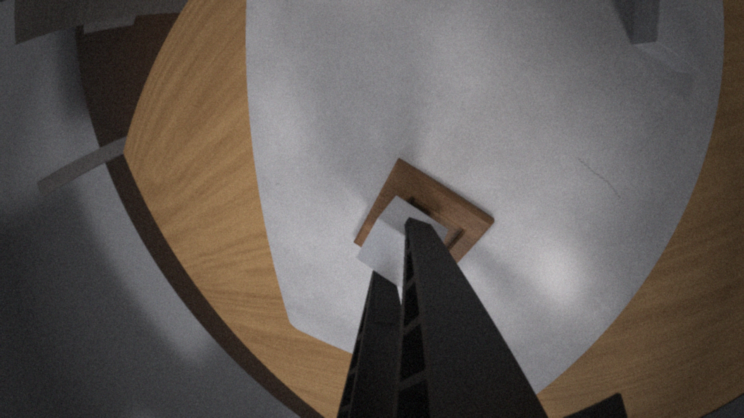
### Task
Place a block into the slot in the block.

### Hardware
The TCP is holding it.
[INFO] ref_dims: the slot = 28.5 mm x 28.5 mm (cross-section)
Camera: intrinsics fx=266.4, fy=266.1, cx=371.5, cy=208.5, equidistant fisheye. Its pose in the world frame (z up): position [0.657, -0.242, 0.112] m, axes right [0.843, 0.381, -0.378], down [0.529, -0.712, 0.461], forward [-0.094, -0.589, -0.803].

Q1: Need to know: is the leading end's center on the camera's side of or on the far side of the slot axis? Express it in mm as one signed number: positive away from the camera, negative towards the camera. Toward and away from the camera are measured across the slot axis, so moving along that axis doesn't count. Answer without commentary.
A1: -2.6

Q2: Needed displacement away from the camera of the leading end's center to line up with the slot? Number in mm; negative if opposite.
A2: +2.6

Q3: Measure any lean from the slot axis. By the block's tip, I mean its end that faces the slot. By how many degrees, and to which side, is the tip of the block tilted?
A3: 2.8° to the right

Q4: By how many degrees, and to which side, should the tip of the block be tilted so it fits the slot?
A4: 2.8° to the left

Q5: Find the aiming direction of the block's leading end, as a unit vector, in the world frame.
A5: [0.04, 0.06, -1.00]

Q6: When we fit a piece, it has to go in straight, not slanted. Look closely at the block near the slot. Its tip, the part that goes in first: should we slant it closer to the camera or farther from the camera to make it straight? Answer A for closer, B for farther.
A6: B

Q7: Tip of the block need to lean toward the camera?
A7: No

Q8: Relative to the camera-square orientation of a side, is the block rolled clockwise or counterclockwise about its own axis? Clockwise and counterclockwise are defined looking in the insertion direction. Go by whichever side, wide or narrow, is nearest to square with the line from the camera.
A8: Clockwise

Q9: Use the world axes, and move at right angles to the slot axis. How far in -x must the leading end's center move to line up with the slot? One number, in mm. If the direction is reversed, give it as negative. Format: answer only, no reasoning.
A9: -7.4

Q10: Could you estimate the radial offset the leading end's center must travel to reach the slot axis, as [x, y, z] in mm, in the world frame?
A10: [7.4, -1.4, 0.0]

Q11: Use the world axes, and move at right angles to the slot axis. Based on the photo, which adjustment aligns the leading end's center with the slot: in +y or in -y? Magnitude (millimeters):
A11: -y, 1.4 mm

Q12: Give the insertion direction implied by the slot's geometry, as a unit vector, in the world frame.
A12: [0.00, 0.00, -1.00]

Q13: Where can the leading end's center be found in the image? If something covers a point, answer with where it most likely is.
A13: (408, 231)

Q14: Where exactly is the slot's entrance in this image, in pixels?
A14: (423, 235)

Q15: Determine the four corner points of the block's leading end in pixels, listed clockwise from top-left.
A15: (397, 196), (447, 229), (418, 262), (375, 233)

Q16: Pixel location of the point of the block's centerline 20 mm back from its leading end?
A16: (392, 258)

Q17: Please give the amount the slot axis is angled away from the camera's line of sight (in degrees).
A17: 35.8 degrees

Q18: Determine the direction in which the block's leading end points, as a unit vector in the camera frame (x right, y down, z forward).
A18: [0.43, -0.49, 0.76]

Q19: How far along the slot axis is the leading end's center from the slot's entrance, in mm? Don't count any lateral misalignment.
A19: 5.9 mm

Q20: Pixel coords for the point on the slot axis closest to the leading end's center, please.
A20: (420, 241)

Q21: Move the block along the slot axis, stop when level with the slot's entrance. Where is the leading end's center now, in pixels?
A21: (412, 225)
